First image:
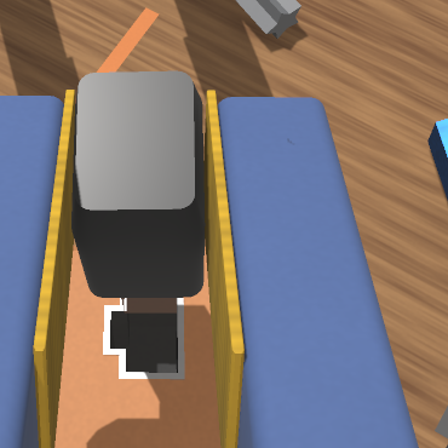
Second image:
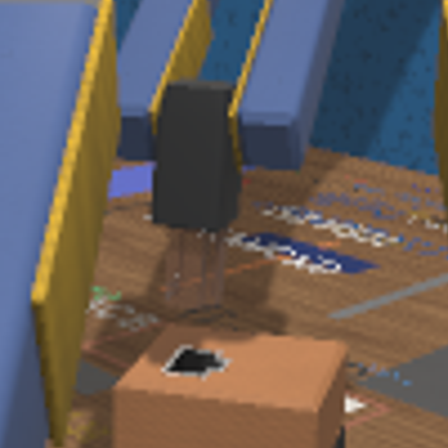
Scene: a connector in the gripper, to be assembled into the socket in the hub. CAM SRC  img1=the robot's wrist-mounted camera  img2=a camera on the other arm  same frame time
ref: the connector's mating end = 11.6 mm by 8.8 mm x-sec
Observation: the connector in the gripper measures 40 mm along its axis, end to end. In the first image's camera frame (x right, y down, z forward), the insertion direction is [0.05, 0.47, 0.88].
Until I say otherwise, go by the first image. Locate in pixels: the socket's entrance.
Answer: (151, 330)
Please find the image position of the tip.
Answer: (150, 269)
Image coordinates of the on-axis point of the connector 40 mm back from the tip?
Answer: (135, 138)
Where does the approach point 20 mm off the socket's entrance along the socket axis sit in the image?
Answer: (150, 273)
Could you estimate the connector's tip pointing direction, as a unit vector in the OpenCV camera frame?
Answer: [0.08, 0.40, 0.91]
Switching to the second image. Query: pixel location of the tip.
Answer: (189, 301)
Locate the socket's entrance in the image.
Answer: (192, 362)
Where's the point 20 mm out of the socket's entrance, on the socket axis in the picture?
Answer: (194, 261)
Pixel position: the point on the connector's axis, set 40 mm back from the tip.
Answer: (205, 83)
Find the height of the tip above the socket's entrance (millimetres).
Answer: 13.2 mm
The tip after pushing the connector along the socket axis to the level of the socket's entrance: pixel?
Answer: (188, 368)
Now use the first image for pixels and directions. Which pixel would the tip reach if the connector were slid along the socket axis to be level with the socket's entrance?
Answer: (151, 306)
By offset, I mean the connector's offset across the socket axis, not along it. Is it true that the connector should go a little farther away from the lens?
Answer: No
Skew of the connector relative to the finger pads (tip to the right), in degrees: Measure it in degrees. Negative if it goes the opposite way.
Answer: +2.8
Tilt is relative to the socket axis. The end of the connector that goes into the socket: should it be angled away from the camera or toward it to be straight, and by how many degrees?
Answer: Toward the camera, 4.7°
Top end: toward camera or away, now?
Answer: toward
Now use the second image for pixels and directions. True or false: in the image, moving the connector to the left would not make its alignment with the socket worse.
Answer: False
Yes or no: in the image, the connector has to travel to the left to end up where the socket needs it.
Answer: No
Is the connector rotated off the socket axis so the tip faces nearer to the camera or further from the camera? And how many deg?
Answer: nearer, 4.2 deg
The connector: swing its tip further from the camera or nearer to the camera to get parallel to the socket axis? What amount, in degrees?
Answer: further, 4.2 deg
